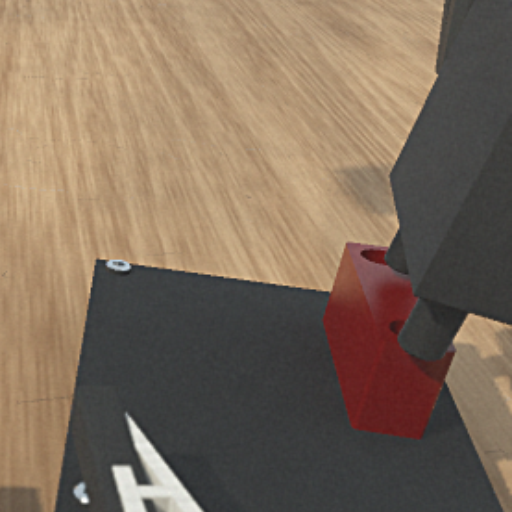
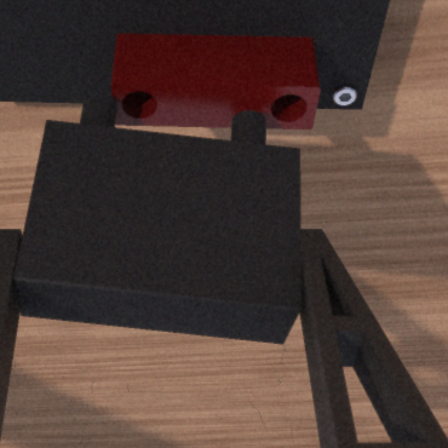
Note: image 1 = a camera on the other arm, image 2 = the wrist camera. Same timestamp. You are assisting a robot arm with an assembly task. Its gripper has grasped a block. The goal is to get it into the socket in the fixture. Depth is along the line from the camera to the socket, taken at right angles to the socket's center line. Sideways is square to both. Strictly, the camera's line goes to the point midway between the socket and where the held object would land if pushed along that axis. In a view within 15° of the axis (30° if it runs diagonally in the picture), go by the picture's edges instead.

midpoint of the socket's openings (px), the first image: (395, 291)
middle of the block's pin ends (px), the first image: (410, 305)
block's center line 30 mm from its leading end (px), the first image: (492, 153)
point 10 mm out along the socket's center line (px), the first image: (412, 242)
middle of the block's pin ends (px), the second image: (175, 111)
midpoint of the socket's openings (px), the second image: (214, 106)
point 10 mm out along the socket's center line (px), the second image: (214, 136)
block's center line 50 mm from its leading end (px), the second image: (156, 304)
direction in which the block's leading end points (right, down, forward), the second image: [0.08, -0.86, 0.51]
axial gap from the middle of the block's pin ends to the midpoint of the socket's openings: 0.1 cm
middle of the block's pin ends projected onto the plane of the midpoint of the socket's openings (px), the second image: (175, 108)
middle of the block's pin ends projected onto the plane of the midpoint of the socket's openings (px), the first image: (407, 311)
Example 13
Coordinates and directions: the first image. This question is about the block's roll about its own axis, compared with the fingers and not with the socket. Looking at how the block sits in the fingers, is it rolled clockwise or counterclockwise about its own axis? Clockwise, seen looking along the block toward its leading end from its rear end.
clockwise
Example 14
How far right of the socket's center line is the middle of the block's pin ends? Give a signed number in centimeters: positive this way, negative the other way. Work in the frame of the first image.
+0.3
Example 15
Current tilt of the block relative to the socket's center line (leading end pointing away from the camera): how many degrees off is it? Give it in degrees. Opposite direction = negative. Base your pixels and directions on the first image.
+1
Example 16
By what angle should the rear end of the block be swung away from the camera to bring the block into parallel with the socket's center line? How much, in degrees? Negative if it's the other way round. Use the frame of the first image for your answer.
+1
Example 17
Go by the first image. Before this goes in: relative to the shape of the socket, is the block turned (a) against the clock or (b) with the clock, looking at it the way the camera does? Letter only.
b
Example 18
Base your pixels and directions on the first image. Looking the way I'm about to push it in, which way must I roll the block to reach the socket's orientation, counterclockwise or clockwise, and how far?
Counterclockwise, 5°.
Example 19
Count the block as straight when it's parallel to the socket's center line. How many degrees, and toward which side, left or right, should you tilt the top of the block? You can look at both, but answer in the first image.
8 degrees, left
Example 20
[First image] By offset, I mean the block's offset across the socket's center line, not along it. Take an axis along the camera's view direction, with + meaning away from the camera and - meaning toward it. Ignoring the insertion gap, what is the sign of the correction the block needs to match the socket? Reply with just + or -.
+
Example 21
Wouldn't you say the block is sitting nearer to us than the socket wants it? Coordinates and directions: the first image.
Yes
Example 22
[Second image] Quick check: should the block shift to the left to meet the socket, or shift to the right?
It should shift to the right.
